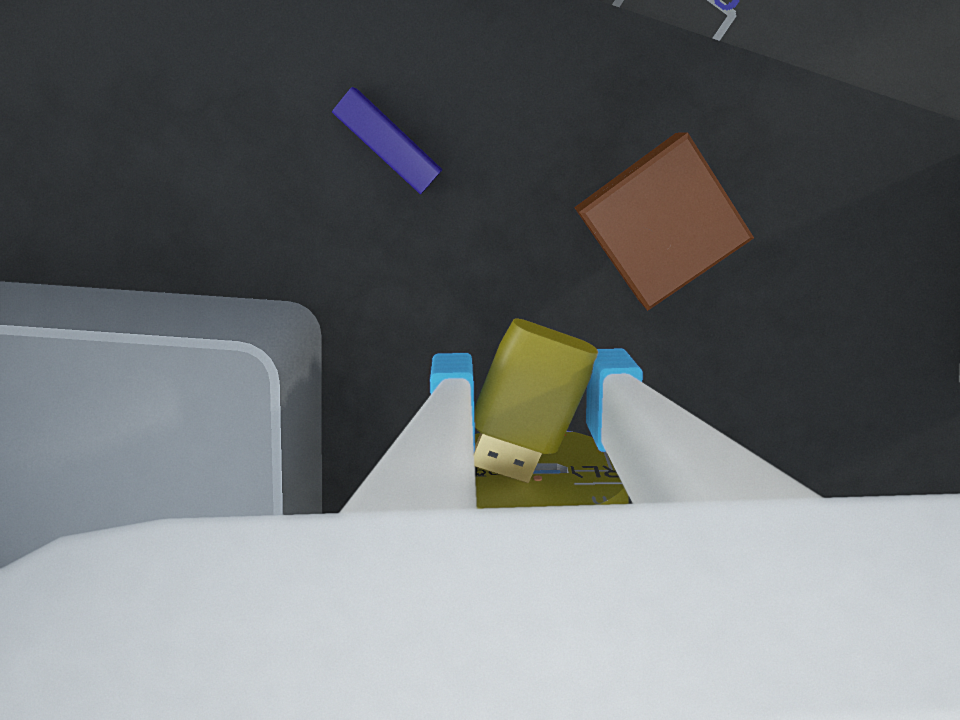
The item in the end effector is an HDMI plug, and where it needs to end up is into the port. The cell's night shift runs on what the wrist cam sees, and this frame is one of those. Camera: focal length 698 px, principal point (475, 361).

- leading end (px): (498, 469)
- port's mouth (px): (536, 468)
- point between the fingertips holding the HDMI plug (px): (529, 389)
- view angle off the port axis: 64°
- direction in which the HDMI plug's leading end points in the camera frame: [-0.34, 0.88, 0.33]
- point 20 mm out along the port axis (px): (536, 388)
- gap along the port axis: 2.7 mm
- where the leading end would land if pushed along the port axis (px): (498, 480)
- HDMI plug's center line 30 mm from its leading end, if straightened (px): (496, 342)

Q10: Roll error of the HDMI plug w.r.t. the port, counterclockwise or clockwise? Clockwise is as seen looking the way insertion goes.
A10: counterclockwise

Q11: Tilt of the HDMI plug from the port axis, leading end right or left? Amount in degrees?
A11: left, 22°

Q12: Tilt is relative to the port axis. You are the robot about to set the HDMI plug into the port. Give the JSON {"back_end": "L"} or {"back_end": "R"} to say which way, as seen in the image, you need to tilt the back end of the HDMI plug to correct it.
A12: {"back_end": "L"}

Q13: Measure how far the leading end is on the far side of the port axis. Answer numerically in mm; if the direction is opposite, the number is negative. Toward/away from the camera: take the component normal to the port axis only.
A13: -6.1

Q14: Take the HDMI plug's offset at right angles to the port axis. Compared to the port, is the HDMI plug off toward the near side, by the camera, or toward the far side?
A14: Toward the near side, 6.1 mm.

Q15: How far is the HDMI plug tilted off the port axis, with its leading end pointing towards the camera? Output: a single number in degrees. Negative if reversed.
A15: -2
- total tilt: 22°
